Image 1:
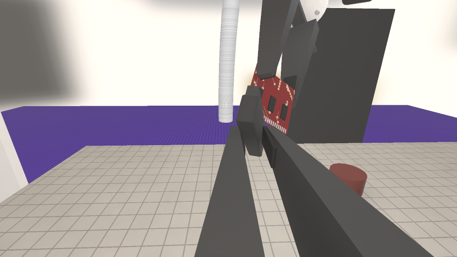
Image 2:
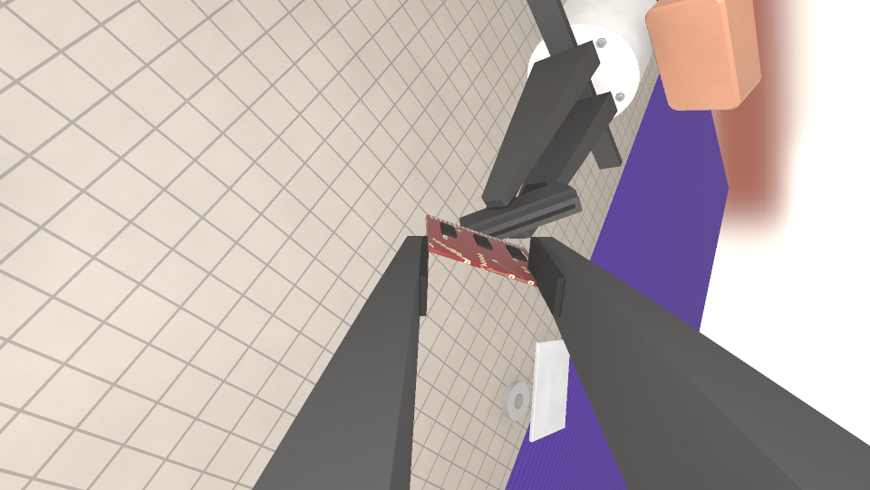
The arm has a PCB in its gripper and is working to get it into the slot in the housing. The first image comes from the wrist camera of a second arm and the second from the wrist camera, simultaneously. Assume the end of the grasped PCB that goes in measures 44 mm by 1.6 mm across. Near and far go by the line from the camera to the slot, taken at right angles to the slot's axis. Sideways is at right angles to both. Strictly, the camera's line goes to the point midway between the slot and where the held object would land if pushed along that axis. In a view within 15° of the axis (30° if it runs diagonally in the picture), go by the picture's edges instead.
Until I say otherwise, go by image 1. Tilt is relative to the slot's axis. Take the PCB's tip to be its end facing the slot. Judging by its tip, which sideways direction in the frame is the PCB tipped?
Left
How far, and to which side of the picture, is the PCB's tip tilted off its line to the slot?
1.9° to the left
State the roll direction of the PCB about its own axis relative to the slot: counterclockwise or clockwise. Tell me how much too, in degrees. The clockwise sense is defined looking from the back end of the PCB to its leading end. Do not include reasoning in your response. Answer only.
Clockwise, 41.2°
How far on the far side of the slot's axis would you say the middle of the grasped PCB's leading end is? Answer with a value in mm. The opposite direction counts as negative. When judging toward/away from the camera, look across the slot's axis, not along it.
19.0
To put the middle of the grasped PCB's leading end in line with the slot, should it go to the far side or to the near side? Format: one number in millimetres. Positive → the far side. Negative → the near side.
-19.0
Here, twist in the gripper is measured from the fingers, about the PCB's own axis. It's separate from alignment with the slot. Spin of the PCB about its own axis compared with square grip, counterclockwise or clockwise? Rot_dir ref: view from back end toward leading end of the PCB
Clockwise
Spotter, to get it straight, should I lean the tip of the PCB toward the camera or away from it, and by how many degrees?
Toward the camera, 3.8°
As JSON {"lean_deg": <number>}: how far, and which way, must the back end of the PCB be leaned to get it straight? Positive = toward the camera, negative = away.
{"lean_deg": -3.8}
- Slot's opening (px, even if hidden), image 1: [257, 109]
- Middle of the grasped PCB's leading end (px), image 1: [266, 123]
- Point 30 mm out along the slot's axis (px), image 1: [265, 75]
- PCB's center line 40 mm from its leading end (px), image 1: [276, 79]
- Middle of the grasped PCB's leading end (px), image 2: [475, 232]
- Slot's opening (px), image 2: [523, 224]
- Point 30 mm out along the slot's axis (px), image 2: [542, 251]
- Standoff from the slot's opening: 1.3 mm
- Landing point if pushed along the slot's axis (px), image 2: [475, 231]
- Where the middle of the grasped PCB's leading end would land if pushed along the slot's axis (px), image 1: [266, 124]
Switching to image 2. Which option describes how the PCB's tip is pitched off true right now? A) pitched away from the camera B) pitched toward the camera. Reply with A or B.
A
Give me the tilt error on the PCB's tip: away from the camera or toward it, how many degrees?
Away from the camera, 2.2°
